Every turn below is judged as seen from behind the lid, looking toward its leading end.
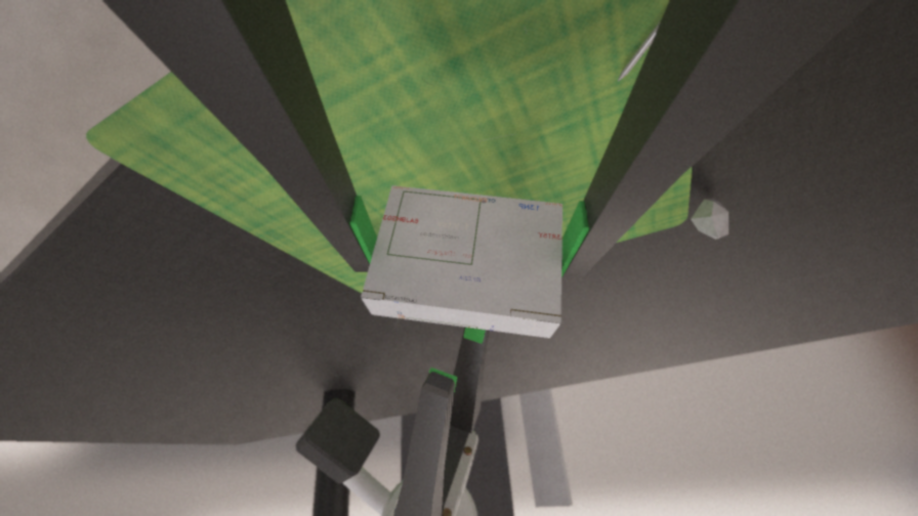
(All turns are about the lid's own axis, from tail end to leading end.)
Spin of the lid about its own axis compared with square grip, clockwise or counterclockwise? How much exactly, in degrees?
6° clockwise

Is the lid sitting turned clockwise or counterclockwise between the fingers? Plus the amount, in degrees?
6° clockwise

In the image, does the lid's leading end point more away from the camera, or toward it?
away
